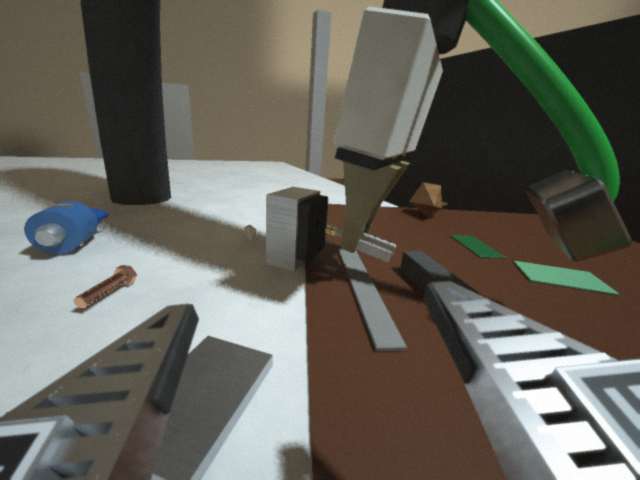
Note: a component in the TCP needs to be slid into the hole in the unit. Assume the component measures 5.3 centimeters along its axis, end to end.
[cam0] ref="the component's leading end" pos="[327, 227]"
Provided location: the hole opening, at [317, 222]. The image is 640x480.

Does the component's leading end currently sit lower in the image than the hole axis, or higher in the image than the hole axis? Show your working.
Leading end at [327, 227], hole at [317, 222]
Gap along the axis ≈ 11.5 mm
Pushed straight in, it lands at [313, 225]
Its miss has a component of 3.0 px down in the image
Scale that way ≈ 1.24 px/mm
Offset = 3.0 / 1.24 = 2.4 mm
Answer: lower
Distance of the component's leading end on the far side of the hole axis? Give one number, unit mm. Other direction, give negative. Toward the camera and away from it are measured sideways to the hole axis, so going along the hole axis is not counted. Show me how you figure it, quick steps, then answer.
Leading end at [327, 227], hole at [317, 222]
Gap along the axis ≈ 11.5 mm
Pushed straight in, it lands at [313, 225]
Its miss has a component of 3.2 px toward the camera
Scale that way ≈ 0.47 px/mm
Offset = 3.2 / 0.47 = 6.8 mm
Answer: -6.8
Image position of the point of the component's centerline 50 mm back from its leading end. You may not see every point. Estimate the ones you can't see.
[388, 251]
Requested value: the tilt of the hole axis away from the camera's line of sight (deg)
68 degrees
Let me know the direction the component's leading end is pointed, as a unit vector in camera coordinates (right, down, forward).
[-0.88, -0.36, 0.30]
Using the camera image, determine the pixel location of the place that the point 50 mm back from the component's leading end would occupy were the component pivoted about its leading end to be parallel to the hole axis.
[391, 240]
